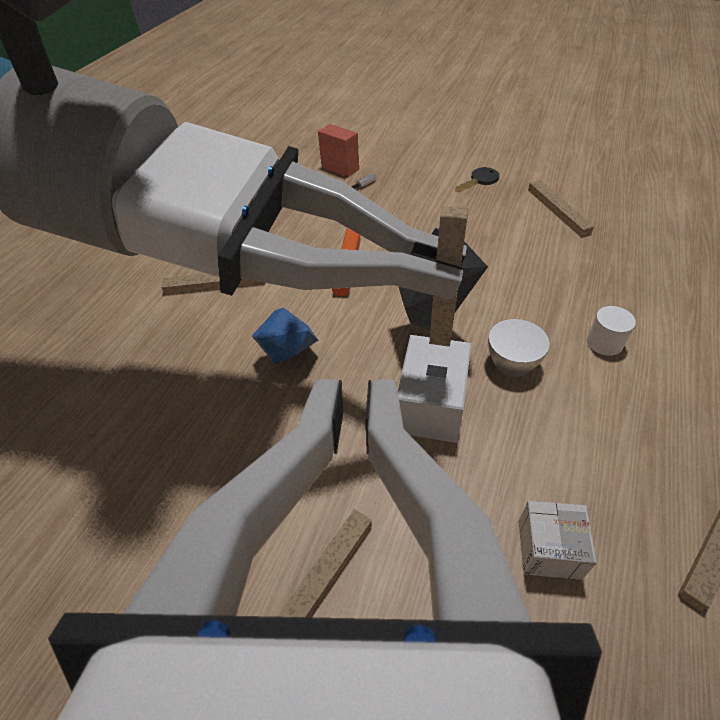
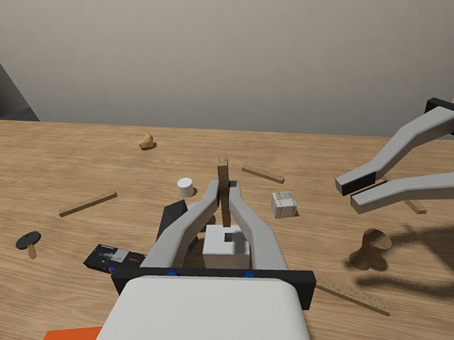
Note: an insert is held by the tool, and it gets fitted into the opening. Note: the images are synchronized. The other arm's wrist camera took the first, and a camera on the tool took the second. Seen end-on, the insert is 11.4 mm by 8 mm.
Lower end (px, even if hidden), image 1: (440, 340)
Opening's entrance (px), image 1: (436, 371)
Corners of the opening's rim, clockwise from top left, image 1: (427, 364), (447, 367), (446, 378), (425, 375)
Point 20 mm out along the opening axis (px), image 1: (439, 348)
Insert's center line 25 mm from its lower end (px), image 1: (443, 307)
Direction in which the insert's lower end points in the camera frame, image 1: [0.04, 0.65, 0.76]
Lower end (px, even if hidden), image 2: (227, 223)
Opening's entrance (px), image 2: (228, 237)
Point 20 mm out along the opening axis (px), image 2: (227, 226)
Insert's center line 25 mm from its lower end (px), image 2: (226, 207)
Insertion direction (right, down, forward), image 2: [0.04, 0.78, 0.62]
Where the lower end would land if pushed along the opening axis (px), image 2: (228, 237)
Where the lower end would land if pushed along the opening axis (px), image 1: (436, 371)
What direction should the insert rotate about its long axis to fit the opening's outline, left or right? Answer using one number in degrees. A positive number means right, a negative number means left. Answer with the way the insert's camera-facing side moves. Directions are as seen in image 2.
0
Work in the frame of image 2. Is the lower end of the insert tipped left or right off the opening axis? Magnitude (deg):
0 degrees
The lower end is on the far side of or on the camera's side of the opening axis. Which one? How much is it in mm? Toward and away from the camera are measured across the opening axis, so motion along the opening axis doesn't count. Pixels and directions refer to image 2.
0.0 mm
